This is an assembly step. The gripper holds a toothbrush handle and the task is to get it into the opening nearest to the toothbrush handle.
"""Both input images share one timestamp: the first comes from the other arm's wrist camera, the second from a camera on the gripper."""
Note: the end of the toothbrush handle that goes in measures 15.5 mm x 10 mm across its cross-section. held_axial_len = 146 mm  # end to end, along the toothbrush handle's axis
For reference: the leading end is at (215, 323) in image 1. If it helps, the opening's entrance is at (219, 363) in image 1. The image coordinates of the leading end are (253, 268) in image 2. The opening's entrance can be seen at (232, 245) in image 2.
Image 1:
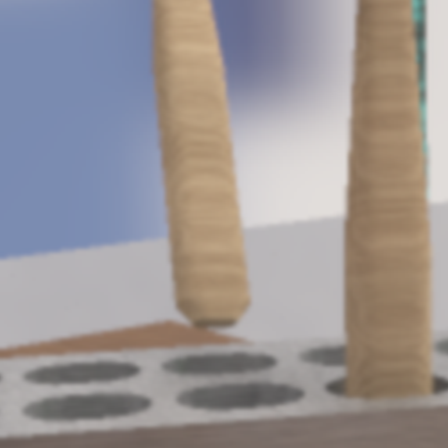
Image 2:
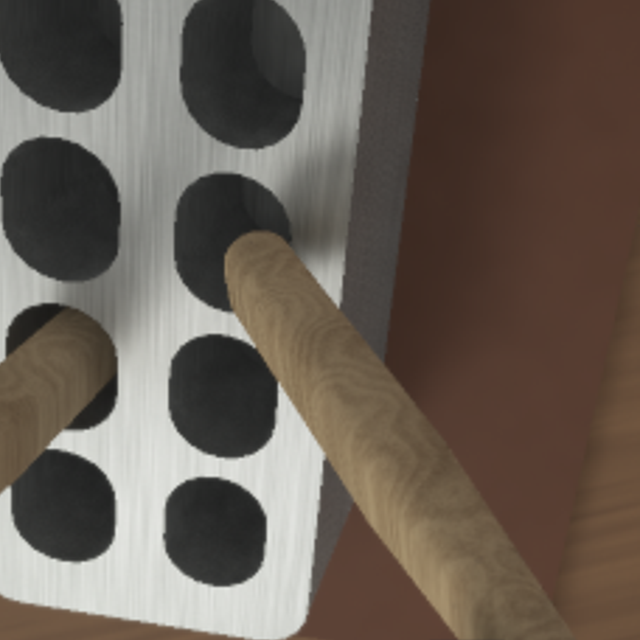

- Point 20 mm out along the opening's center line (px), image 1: (215, 264)
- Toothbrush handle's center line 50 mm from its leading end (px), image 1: (192, 107)
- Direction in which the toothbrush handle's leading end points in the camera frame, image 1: [0.08, 0.93, -0.36]
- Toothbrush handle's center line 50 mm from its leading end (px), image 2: (374, 436)
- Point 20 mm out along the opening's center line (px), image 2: (187, 292)
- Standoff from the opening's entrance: 7.1 mm
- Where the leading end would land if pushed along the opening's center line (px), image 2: (267, 252)
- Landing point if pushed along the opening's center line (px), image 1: (216, 357)
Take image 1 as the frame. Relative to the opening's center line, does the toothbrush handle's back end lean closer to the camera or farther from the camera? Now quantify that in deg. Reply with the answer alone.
Farther, 32°
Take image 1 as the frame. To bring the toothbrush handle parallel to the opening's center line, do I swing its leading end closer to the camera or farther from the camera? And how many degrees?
Farther, 32°
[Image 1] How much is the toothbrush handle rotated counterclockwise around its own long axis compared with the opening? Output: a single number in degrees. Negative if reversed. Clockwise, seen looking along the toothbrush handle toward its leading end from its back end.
+12
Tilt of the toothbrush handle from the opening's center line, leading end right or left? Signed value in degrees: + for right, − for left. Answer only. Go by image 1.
+4
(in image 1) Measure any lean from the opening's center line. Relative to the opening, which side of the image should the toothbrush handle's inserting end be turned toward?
Left
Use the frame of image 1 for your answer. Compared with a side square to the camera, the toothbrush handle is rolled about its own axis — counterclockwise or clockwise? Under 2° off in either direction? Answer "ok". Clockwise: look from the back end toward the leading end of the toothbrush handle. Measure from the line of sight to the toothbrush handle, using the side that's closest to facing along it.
Counterclockwise
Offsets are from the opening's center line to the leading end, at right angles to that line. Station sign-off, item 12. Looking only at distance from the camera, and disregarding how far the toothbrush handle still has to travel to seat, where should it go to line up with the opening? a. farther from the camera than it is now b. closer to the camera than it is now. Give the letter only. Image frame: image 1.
b
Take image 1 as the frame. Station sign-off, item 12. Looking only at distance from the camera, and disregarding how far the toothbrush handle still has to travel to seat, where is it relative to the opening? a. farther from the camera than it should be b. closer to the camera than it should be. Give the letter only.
a
